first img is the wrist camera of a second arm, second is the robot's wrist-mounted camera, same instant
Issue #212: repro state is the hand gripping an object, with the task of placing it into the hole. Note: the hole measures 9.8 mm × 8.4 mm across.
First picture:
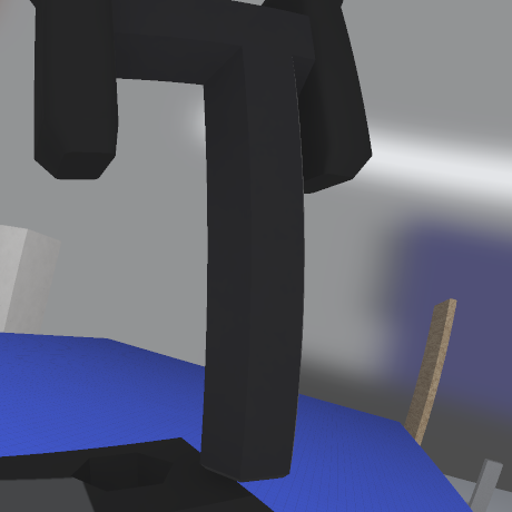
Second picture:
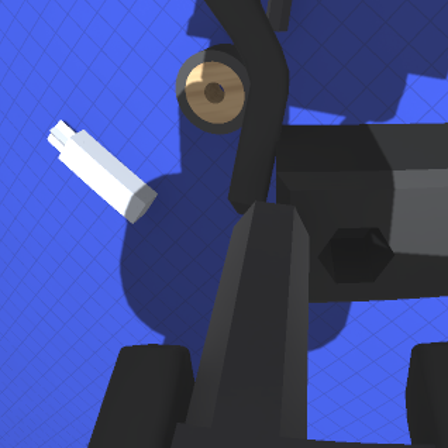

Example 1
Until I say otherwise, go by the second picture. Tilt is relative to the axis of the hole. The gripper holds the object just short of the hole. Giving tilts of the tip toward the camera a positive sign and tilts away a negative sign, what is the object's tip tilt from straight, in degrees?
-2°
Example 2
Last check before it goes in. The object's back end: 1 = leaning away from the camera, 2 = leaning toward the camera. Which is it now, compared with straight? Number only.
2
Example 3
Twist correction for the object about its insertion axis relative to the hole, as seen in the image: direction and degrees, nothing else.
counterclockwise 7°
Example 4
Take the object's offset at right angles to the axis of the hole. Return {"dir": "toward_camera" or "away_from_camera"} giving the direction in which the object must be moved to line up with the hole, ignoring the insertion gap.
{"dir": "away_from_camera"}
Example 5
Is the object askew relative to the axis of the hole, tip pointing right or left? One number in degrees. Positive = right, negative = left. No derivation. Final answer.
3
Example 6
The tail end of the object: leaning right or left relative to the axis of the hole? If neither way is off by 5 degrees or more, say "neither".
neither
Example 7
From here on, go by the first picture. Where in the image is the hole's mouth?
[123, 470]
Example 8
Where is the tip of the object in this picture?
[247, 465]
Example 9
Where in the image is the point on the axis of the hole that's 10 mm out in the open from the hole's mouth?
[118, 363]
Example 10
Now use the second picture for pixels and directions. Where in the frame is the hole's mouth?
[356, 256]
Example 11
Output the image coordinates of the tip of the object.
[271, 229]
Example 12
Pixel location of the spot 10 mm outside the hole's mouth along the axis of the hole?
[366, 305]
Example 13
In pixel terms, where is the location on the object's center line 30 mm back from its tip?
[248, 413]
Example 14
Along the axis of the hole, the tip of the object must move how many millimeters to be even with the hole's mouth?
0 mm
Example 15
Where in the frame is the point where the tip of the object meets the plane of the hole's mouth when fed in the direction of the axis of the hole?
[271, 228]
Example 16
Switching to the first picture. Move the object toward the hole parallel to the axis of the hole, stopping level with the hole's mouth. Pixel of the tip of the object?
[247, 468]
